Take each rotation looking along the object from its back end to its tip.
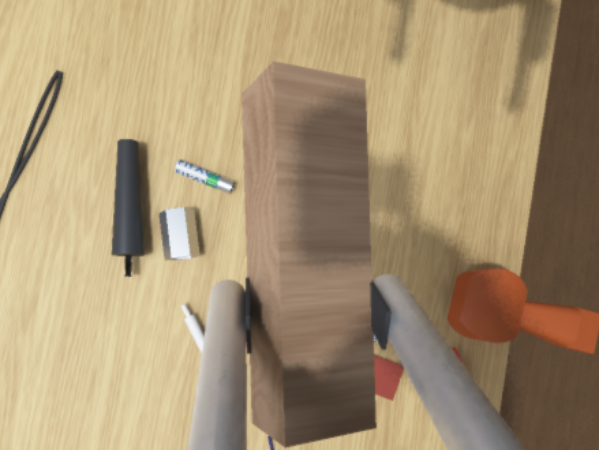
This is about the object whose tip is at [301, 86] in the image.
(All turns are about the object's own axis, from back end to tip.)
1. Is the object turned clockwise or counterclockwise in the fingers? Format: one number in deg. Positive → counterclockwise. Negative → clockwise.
-25

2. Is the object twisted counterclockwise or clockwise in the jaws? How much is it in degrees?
clockwise, 25 degrees
